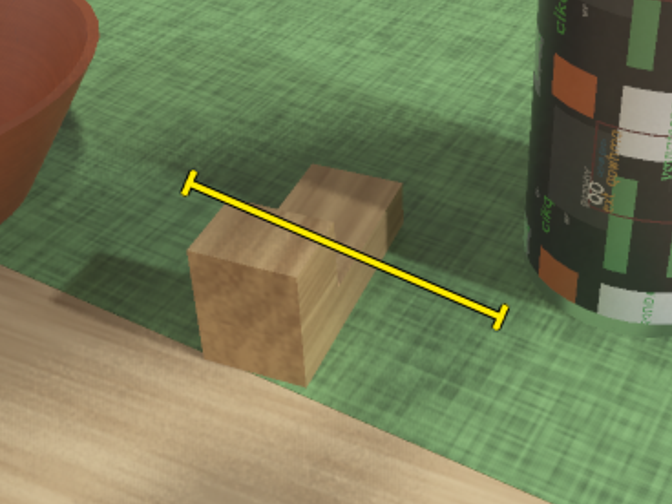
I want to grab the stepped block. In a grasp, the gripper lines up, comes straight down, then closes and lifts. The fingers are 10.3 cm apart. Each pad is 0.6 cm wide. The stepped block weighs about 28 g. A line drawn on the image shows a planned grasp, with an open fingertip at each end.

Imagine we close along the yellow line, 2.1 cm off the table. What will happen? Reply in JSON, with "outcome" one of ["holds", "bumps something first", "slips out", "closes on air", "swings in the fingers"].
{"outcome": "closes on air"}
